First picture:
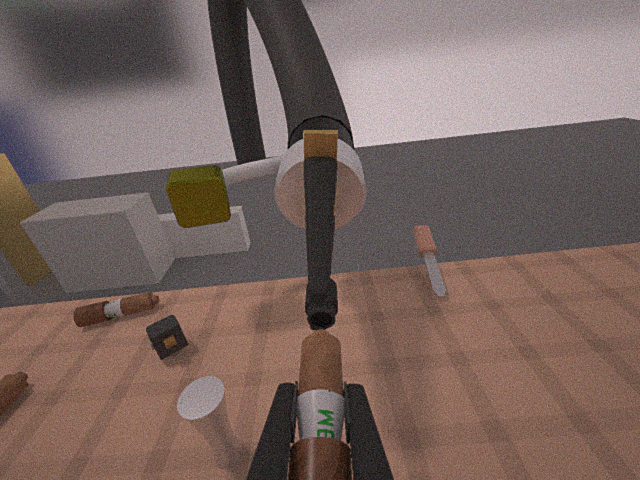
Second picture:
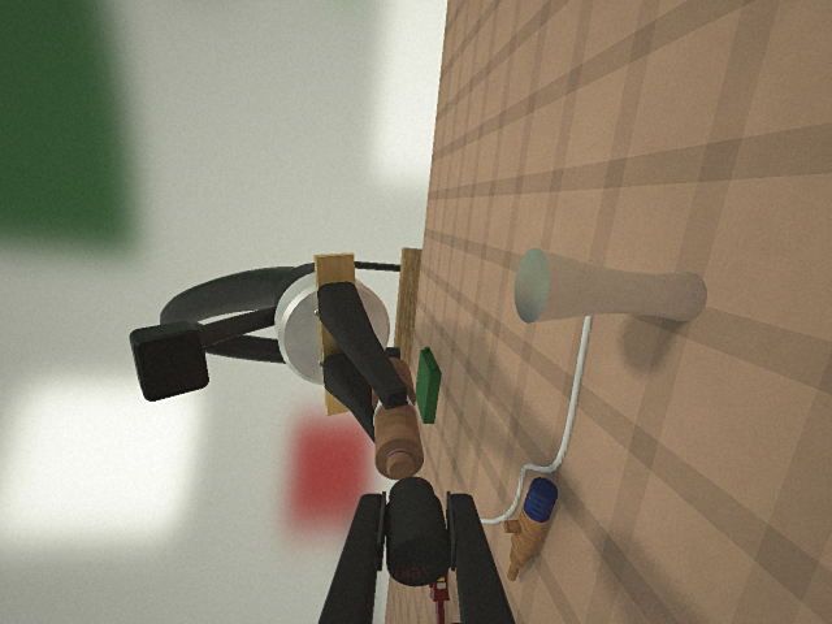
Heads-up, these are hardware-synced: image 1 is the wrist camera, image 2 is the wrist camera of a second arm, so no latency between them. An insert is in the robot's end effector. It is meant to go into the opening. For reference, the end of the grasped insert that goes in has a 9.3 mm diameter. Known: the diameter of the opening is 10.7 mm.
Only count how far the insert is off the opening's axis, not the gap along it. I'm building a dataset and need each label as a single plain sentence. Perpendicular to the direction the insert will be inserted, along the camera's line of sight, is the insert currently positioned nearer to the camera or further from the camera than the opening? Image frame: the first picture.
It is positioned nearer to the camera.
